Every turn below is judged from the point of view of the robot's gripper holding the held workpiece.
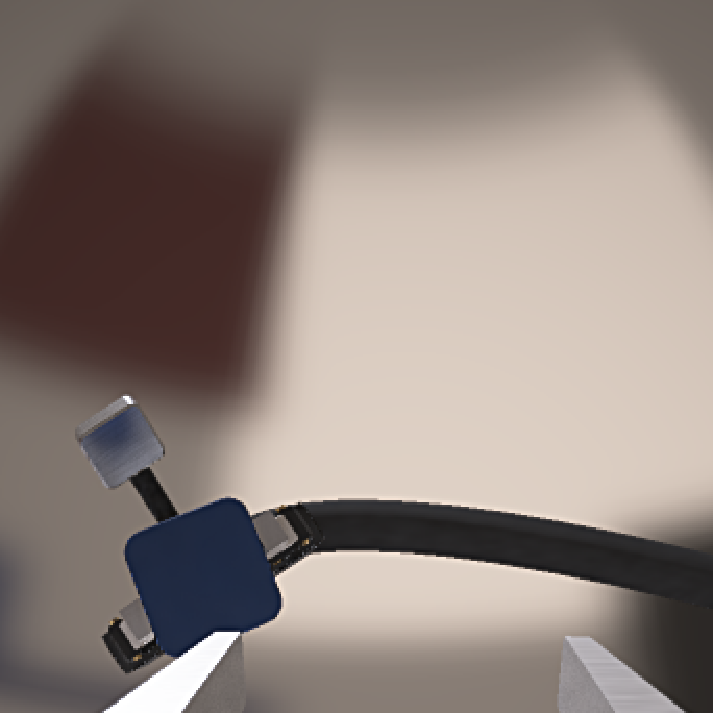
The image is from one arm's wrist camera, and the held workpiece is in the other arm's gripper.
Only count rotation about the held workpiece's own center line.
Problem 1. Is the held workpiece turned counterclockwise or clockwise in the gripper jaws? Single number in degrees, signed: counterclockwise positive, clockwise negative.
+12
